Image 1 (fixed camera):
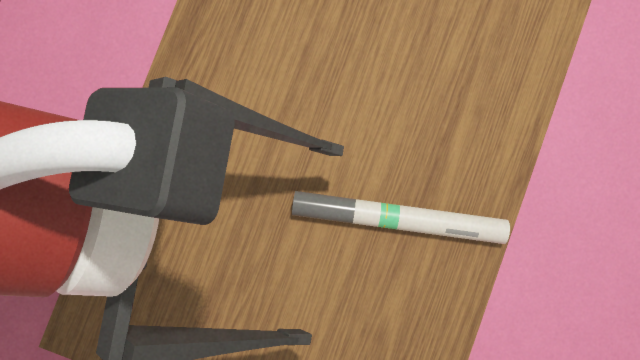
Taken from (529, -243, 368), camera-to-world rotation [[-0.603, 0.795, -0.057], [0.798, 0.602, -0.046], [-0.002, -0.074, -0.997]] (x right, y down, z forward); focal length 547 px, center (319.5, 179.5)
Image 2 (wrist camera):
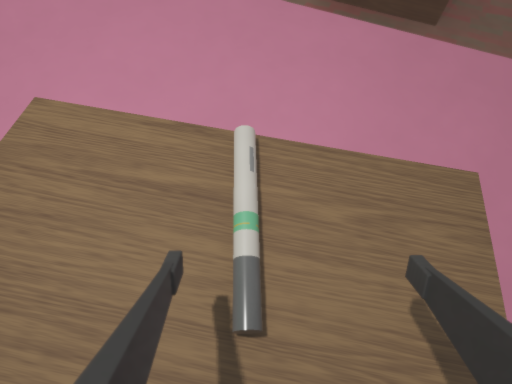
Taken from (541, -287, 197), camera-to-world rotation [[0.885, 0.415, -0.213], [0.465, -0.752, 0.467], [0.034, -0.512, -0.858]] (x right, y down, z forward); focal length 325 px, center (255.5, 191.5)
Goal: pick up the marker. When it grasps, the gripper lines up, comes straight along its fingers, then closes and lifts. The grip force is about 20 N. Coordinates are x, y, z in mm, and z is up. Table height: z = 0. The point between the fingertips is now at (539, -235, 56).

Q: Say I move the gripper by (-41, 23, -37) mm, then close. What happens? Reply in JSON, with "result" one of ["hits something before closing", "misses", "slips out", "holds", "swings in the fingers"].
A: {"result": "slips out"}

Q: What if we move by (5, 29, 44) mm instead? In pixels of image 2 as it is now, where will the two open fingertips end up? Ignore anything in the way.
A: (221, 161) and (490, 168)

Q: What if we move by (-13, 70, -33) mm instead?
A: (236, 176) and (390, 179)
